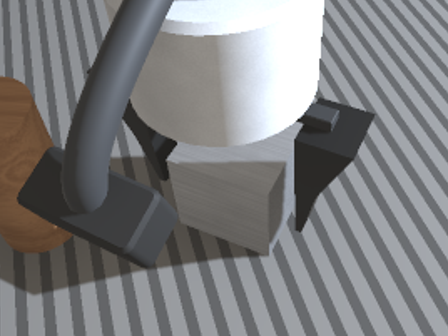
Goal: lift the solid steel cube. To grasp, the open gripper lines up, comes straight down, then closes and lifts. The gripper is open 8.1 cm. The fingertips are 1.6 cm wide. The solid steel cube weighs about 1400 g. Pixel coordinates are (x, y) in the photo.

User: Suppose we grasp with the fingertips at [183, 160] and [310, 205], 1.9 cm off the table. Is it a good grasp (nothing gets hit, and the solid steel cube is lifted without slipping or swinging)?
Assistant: Yes
